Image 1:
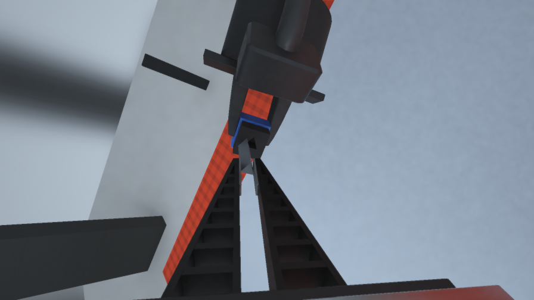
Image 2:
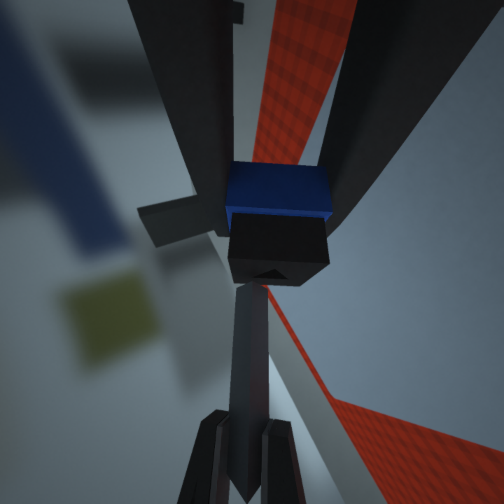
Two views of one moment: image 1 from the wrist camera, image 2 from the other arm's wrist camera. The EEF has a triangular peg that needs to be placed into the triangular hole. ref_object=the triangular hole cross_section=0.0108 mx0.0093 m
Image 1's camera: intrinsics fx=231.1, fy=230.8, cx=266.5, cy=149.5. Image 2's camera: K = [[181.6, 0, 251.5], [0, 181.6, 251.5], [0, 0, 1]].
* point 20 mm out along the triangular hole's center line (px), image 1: (252, 157)

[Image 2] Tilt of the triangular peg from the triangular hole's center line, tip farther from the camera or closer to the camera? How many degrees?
farther, 2°
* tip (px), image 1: (244, 144)
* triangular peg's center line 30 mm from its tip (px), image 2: (248, 438)
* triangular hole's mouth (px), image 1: (251, 144)
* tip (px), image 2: (252, 286)
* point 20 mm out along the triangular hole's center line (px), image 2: (271, 361)
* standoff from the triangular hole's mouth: 3 mm
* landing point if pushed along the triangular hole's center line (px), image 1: (244, 142)
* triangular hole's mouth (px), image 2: (271, 275)
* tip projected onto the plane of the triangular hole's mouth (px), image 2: (252, 274)

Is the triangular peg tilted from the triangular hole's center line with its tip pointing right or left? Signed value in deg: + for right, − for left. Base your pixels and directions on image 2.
-1

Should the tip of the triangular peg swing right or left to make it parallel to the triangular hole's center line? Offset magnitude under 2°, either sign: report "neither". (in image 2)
neither

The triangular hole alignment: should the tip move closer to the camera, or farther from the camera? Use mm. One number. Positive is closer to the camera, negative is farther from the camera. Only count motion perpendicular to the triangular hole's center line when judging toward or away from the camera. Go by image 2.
0
